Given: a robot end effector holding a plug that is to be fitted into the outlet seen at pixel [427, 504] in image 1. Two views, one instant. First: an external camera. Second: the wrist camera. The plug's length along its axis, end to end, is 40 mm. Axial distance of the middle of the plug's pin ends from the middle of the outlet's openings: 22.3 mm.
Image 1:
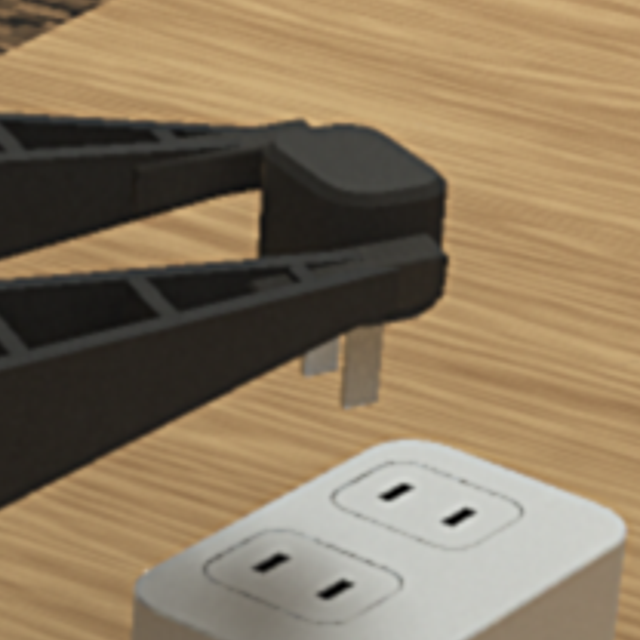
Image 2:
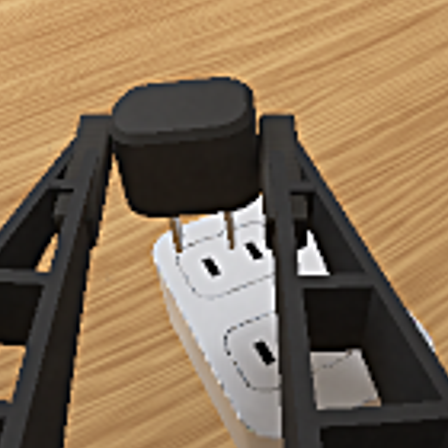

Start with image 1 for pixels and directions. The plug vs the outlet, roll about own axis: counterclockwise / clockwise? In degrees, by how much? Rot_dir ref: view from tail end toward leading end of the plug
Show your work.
Across its leading end, its midline runs from [321, 392] to [355, 386]
Matched to the outlet, that would run from [326, 395] to [350, 383]
So it's rolled about 23° clockwise
Answer: clockwise, 23°

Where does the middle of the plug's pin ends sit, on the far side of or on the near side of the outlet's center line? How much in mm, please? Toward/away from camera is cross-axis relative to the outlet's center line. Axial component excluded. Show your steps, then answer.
Image 1: leading end at [338, 389], outlet at [427, 504]
Image 2: leading end at [206, 243], outlet at [232, 258]
Let g be the gap along the axis, d the offset away from image 1's camera, and s the offset to the right in image 1
s ≈ -15.9 mm
In image 1 it looks 17.2 mm out along the axis: 0.89 g + 0.46 d + 0.01 s = 17.2
In image 2 it looks -5.6 mm across the axis (right is positive): -0.78 d + 0.63 s = -5.6
Solving: g = 22.4 mm, d = -5.7 mm
Answer: near side, 5.7 mm

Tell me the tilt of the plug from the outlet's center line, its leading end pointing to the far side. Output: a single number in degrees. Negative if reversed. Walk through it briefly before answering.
If it were straight, the plug would be seen about 65° from end-on
It's seen about 65° from end-on
Its tail end leans 65 - 65 = 0°
Answer: 0

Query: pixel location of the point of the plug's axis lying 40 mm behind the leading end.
[355, 157]

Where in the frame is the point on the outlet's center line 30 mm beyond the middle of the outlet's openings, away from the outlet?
[441, 339]

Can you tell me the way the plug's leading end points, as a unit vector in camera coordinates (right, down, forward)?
[-0.05, 0.89, 0.46]

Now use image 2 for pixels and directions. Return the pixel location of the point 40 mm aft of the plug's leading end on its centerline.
[180, 104]

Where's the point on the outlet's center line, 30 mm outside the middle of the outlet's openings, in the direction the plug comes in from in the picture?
[218, 174]

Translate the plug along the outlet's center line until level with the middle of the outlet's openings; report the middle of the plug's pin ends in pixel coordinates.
[218, 304]

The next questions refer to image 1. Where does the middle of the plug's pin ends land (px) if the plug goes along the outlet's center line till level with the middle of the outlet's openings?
[329, 512]
